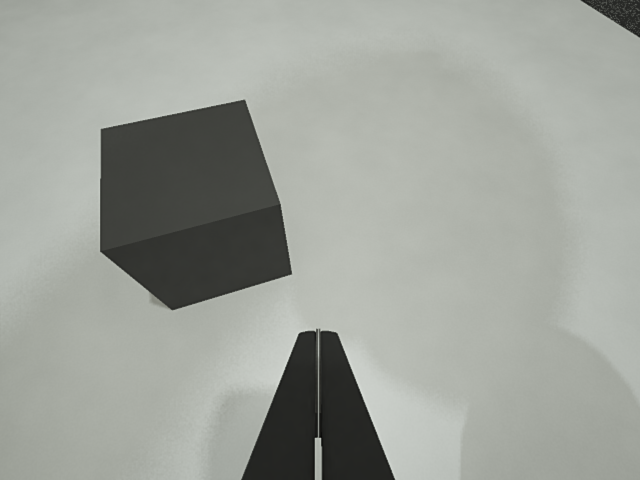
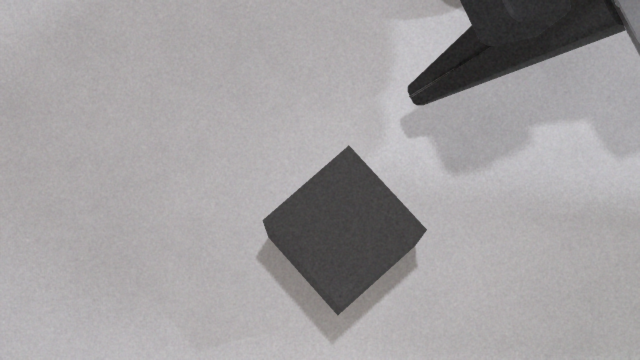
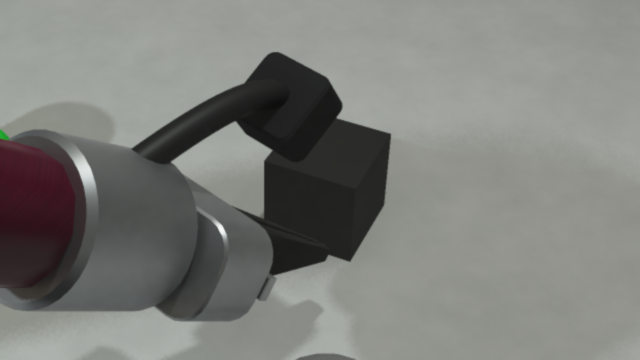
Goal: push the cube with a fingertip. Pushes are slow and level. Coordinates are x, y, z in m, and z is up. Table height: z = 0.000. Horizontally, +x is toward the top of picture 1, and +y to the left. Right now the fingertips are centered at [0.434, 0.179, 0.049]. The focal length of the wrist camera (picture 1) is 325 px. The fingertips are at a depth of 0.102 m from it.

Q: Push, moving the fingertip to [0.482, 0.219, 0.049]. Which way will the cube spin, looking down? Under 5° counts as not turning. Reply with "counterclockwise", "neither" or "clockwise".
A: neither

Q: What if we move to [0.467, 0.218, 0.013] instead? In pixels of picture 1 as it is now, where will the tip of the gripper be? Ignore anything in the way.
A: [233, 284]

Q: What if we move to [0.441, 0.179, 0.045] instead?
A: [318, 320]

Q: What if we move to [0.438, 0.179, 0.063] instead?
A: [318, 311]

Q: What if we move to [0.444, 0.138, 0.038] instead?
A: [432, 318]
